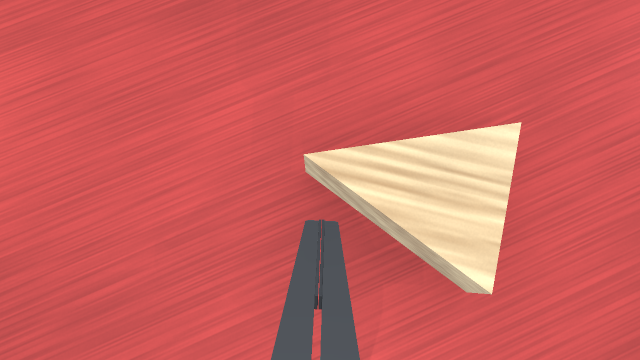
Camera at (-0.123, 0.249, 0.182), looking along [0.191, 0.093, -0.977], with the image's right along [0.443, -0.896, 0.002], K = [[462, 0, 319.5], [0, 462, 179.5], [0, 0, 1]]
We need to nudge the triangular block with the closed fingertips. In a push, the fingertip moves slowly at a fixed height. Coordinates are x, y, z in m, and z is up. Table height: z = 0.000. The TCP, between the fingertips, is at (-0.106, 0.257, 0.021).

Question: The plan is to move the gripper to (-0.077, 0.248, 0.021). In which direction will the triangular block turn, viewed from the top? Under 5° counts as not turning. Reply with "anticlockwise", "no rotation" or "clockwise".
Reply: clockwise
